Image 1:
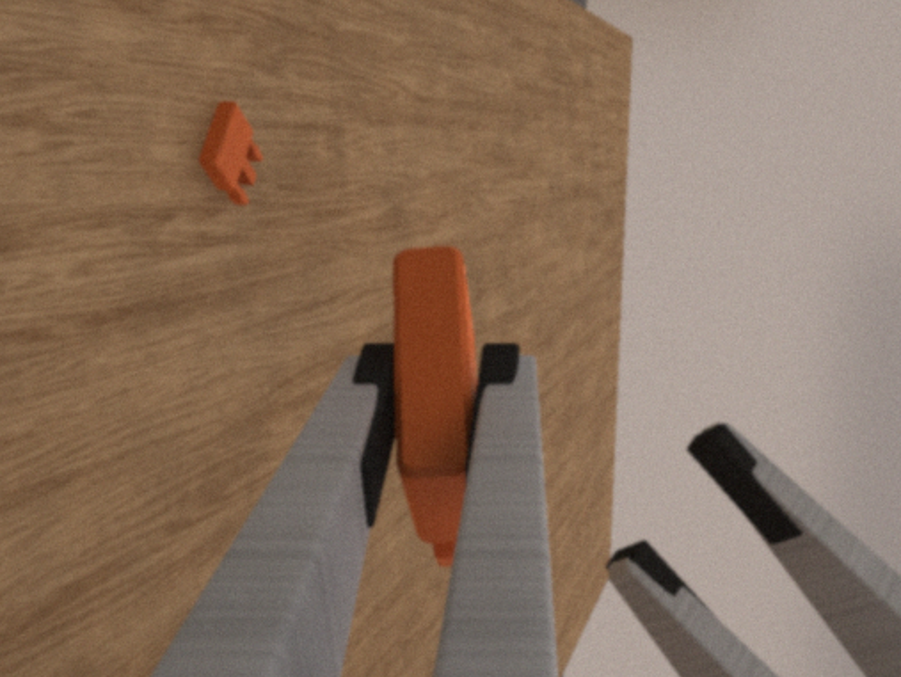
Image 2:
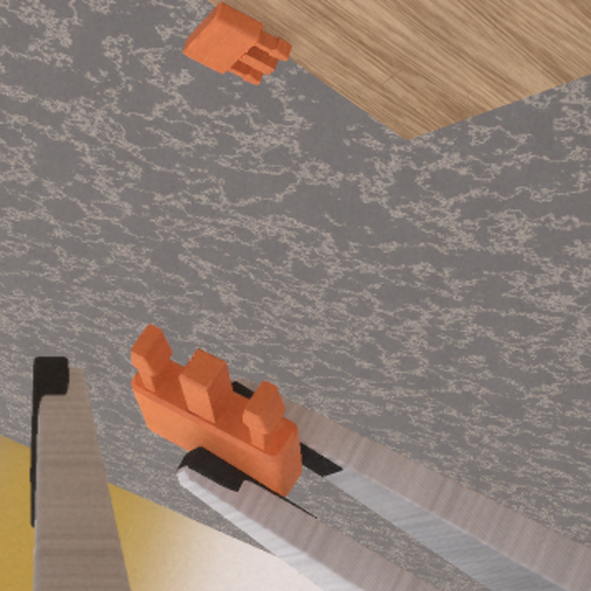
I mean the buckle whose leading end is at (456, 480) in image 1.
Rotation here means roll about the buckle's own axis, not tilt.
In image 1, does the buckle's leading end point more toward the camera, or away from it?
away
